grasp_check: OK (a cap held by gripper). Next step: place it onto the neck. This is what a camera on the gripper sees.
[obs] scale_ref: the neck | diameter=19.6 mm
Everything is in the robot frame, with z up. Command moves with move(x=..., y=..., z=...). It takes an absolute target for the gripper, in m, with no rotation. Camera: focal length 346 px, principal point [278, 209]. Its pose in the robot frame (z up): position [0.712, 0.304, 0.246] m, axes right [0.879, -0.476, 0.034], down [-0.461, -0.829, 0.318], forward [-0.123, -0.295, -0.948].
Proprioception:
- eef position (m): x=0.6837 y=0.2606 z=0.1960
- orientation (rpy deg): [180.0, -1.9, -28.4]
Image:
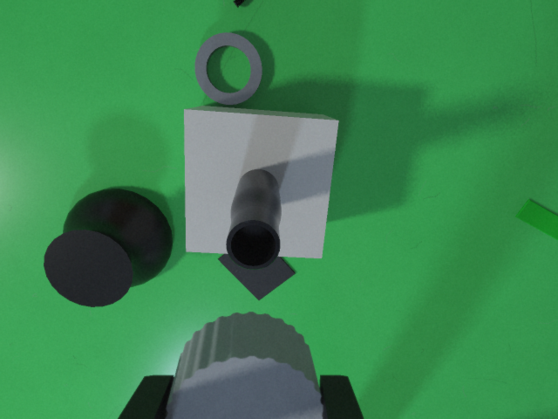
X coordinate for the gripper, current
0.6837
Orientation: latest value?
[180.0, -1.9, -28.4]
